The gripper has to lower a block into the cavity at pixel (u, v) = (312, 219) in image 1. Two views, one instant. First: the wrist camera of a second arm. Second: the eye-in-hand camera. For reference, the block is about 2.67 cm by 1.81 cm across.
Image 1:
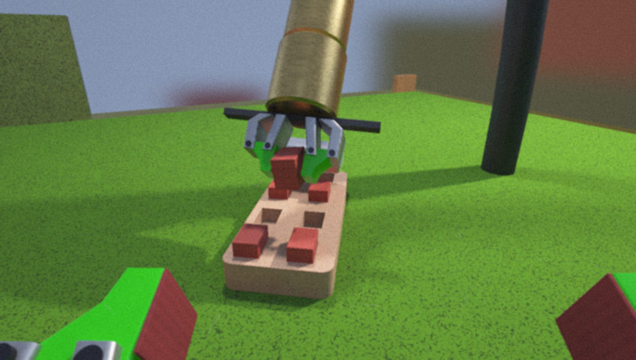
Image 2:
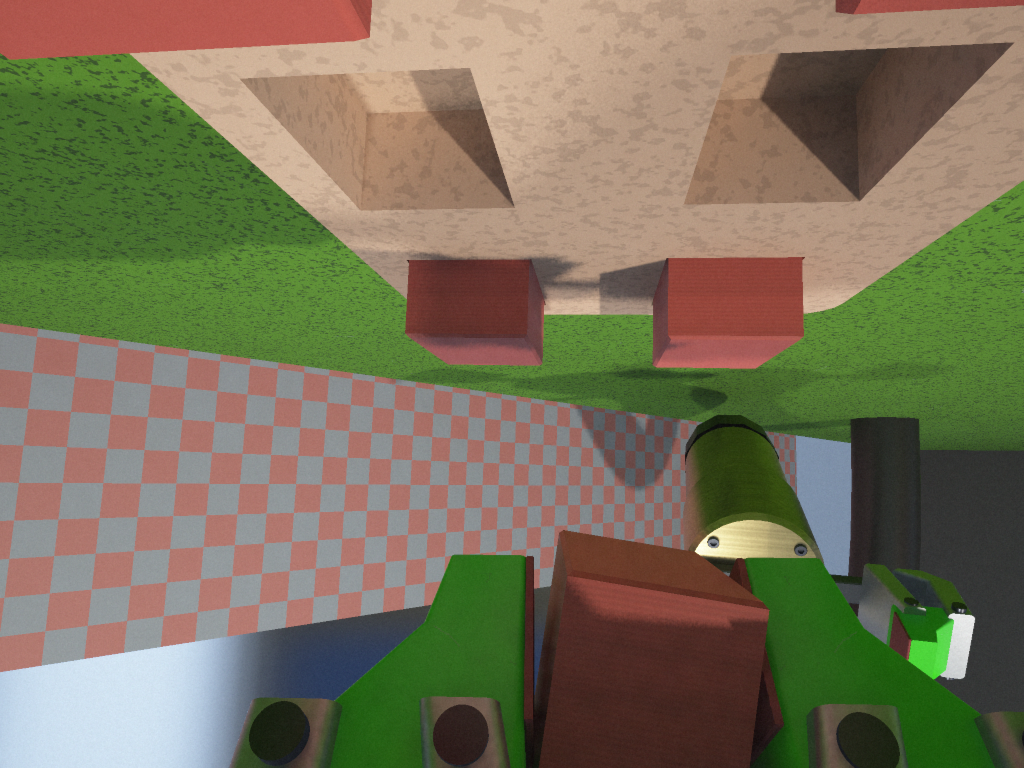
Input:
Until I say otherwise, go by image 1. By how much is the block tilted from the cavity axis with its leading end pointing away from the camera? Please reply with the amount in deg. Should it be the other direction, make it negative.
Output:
1
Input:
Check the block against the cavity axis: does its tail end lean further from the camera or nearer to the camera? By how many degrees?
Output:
1° nearer
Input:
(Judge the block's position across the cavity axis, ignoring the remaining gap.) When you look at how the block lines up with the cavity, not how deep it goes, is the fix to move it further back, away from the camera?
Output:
Yes
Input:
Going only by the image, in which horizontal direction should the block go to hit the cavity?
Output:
Rightward
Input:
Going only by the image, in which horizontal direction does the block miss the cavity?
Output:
Leftward
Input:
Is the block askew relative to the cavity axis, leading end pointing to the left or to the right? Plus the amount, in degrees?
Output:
8° right
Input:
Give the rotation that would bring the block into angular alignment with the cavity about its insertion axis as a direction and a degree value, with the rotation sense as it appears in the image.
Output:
anticlockwise 5 deg
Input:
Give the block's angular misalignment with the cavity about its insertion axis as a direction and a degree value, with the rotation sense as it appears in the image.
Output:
clockwise 5 deg
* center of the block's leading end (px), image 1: (292, 182)
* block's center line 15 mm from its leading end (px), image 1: (289, 164)
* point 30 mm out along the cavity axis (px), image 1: (312, 186)
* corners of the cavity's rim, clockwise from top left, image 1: (304, 210), (325, 212), (321, 228), (298, 226)
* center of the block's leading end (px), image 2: (644, 559)
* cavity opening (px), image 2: (808, 143)
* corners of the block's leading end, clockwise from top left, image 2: (563, 530), (695, 551), (762, 601), (573, 570)
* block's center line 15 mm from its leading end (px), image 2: (625, 698)
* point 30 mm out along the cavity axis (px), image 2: (816, 477)
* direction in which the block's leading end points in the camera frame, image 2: [0.16, -0.99, 0.07]
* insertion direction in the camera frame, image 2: [0.03, -0.99, 0.12]
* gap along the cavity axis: 39.6 mm
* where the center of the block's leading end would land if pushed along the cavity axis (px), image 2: (647, 213)
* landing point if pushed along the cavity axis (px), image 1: (293, 227)
